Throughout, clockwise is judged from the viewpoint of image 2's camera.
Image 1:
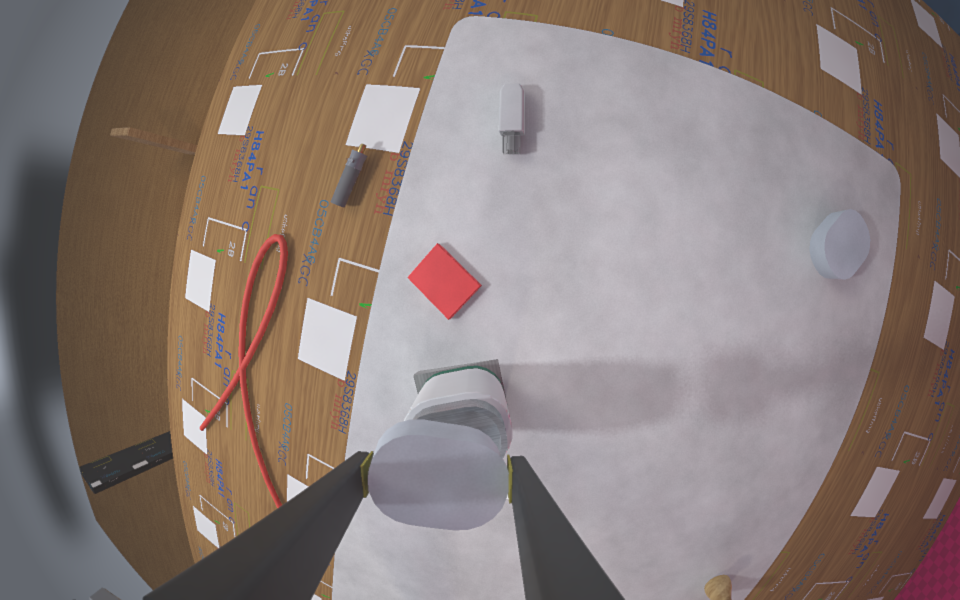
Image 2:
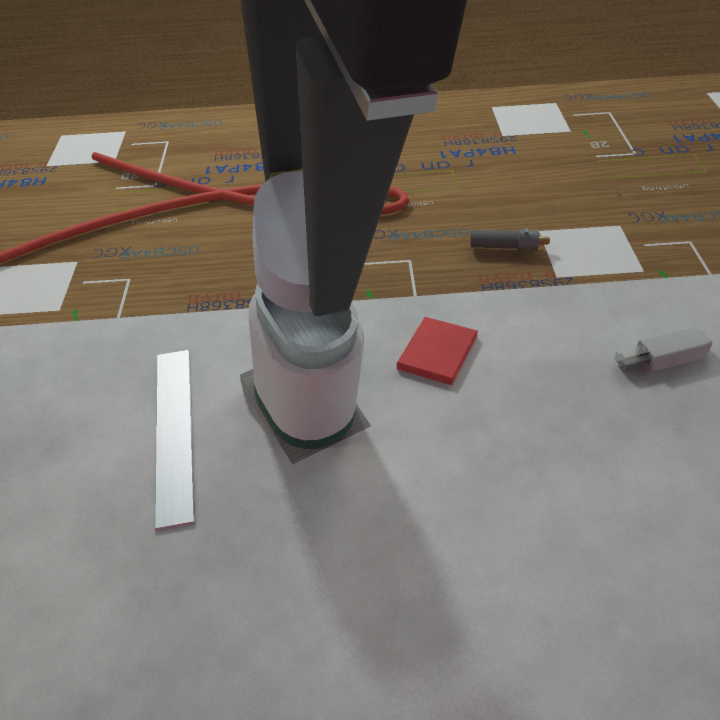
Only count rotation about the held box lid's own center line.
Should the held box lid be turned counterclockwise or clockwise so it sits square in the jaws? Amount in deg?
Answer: 10.5° counterclockwise

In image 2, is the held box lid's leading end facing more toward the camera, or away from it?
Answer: Away

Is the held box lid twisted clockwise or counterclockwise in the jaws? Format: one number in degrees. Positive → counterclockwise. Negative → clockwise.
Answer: -10.5

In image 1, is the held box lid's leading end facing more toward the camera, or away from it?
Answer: Away
